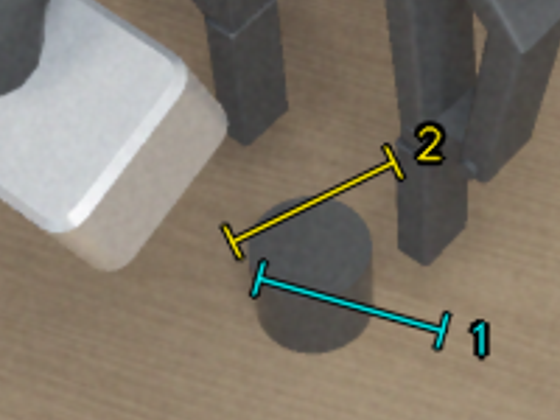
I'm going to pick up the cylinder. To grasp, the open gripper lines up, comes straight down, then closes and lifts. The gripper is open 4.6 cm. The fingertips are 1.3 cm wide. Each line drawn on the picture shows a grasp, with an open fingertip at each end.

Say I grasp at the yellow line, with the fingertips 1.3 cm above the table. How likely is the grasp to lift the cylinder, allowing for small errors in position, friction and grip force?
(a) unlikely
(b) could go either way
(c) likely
a
